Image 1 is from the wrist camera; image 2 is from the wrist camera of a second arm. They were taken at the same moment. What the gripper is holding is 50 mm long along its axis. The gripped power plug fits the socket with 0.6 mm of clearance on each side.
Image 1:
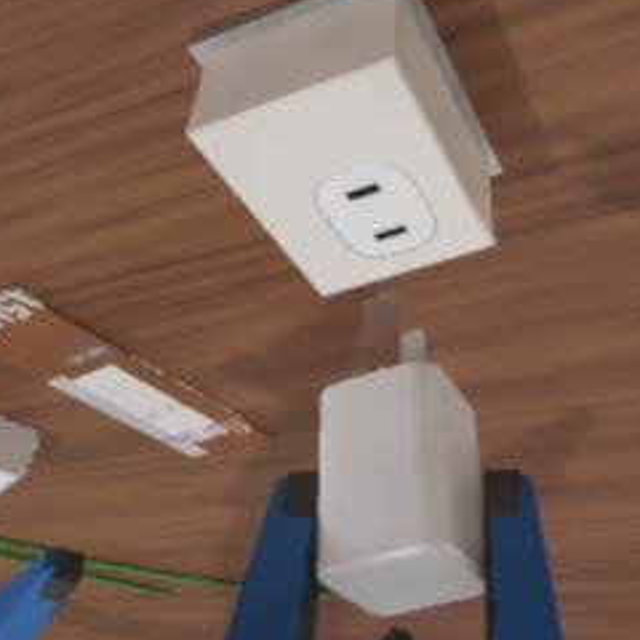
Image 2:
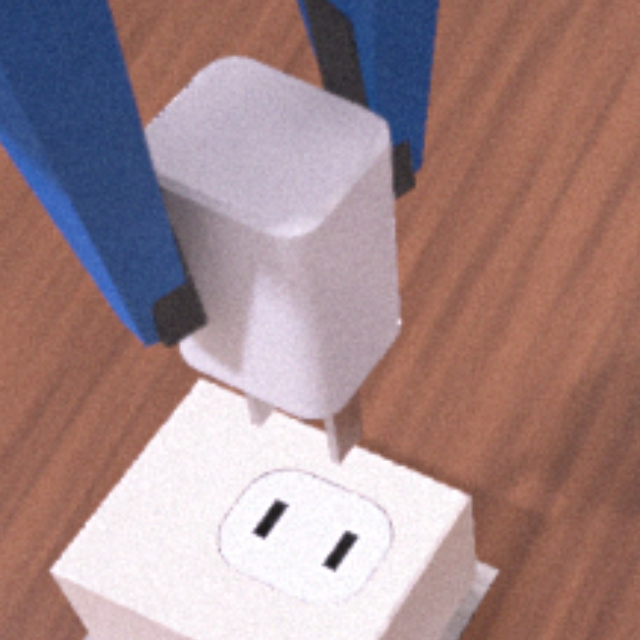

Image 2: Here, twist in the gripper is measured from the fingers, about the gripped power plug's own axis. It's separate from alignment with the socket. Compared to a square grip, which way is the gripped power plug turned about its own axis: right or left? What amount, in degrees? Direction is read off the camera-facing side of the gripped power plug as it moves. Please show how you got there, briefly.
Across its tip, its midline runs from (264, 409) to (351, 451)
Square in the fingers, that would run from (276, 399) to (339, 462)
So it's rolled about 21° right
So: right, 21°
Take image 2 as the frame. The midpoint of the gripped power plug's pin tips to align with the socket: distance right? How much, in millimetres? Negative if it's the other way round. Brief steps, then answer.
Tip at (307, 430), socket at (305, 534)
Gap along the axis ≈ 25.3 mm
Pushed straight in, it lands at (332, 529)
Its miss has a component of 27.6 px right
Scale that way ≈ 6.47 px/mm
Offset = 27.6 / 6.47 = 4.3 mm
So: -4.3
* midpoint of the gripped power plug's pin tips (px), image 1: (395, 315)
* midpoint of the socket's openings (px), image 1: (377, 213)
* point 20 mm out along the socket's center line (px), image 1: (374, 287)
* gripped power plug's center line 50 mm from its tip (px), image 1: (408, 584)
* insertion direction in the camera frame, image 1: [-0.06, -0.77, 0.64]
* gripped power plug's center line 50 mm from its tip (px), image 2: (259, 138)
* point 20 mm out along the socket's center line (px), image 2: (283, 459)
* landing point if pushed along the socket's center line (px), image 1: (396, 219)
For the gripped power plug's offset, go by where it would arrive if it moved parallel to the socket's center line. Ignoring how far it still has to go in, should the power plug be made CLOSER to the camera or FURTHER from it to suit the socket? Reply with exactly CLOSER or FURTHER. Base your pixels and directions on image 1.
CLOSER
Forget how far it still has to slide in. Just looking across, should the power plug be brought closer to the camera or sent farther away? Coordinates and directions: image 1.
closer
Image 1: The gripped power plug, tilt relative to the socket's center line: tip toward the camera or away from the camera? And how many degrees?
toward, 1°
